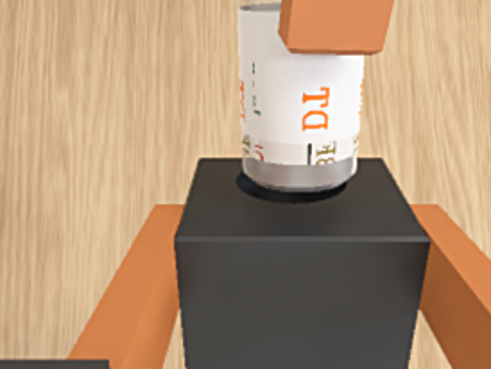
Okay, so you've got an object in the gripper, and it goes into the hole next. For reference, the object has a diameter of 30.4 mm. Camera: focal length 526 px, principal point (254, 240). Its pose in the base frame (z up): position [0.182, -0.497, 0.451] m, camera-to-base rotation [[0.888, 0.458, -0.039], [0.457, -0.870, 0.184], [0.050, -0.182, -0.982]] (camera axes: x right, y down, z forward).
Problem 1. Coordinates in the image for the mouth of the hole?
(291, 180)
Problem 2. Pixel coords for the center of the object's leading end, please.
(299, 173)
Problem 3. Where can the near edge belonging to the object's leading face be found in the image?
(298, 191)
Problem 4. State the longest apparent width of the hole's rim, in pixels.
111
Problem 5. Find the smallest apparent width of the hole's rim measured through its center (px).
43
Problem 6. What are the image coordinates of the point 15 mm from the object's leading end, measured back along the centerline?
(299, 118)
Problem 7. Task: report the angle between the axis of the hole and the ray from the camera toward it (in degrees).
68
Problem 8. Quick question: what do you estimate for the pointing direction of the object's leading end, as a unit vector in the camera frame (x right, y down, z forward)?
[0.03, 0.88, 0.47]
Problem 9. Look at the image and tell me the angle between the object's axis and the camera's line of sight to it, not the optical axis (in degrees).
69
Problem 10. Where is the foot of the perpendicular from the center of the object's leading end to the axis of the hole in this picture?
(291, 159)
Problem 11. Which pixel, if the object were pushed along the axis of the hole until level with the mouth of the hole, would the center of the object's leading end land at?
(298, 195)
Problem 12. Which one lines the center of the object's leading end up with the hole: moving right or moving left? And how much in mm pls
2.2 mm left
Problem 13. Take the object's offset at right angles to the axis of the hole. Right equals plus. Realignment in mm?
-2.2 mm
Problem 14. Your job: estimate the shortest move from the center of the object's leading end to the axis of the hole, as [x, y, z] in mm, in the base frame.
[-3.9, 5.7, -8.4]
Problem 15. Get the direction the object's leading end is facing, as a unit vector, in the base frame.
[0.41, -0.67, -0.62]
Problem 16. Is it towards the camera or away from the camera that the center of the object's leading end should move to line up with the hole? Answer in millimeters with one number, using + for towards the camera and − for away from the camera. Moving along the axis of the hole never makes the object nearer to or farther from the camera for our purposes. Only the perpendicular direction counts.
-10.7
